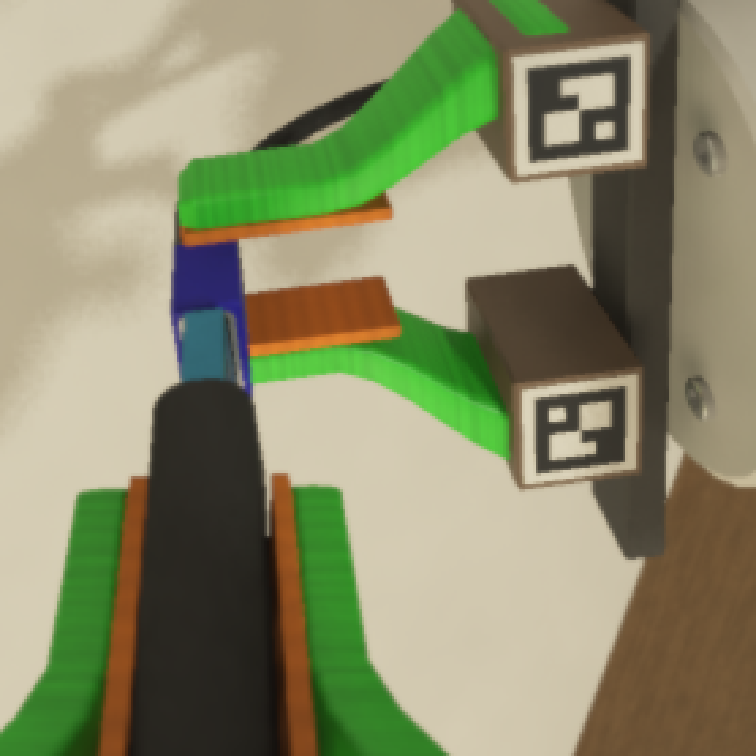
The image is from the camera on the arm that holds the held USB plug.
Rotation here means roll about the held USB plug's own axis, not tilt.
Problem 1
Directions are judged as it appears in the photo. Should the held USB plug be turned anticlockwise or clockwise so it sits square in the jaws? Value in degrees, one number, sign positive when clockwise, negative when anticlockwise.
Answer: 8
